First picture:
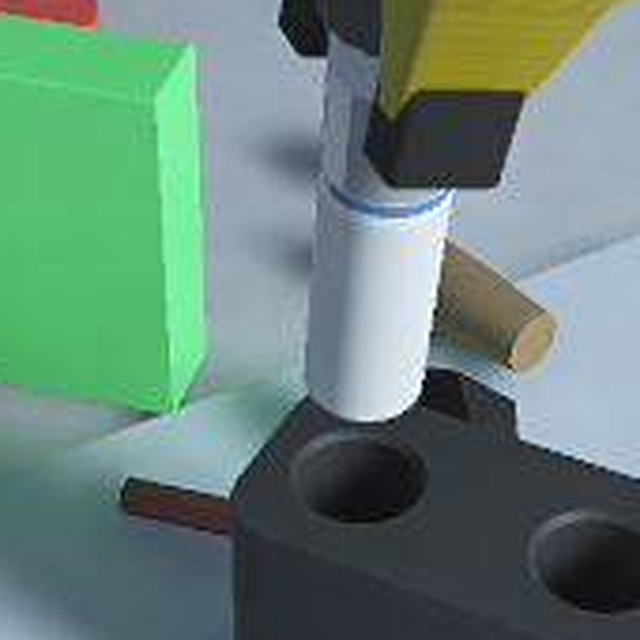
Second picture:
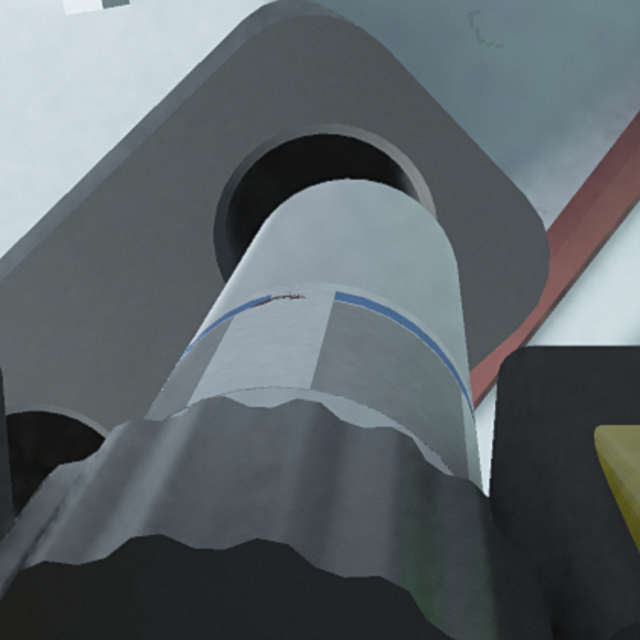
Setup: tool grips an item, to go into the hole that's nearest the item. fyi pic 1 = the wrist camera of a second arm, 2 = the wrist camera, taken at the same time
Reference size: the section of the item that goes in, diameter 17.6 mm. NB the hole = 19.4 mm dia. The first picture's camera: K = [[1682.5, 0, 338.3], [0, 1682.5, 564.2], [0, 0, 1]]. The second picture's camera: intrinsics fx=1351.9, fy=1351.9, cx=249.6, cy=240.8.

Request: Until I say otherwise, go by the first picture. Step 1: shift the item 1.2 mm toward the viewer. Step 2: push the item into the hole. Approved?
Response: Not yet. Swing the item's tail end 3° to the left and 7° away from the viewer, pivoting on its tip. Then make that move, and slide it straight in.
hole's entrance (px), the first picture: (358, 475)
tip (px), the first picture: (362, 381)
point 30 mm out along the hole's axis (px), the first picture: (366, 321)
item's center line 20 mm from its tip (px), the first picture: (373, 282)
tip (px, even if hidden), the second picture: (351, 281)
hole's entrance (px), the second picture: (325, 235)
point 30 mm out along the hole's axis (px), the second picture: (348, 315)
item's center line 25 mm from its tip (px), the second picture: (332, 369)
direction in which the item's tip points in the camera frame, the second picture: [0.12, -0.20, 0.97]
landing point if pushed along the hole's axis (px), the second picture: (337, 238)
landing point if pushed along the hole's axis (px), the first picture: (357, 470)
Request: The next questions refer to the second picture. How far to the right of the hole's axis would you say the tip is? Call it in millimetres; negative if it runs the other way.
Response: +1.2
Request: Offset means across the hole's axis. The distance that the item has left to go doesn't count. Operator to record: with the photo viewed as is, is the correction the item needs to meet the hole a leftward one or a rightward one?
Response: Leftward
